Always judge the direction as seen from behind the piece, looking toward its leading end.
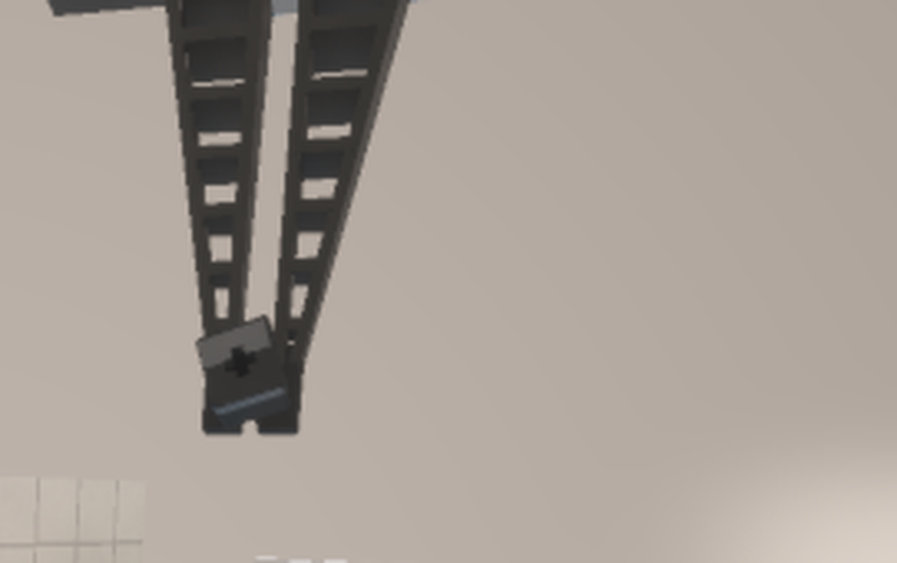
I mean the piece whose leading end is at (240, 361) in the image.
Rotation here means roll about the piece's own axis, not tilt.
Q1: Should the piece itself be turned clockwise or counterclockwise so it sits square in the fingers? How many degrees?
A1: counterclockwise, 19°
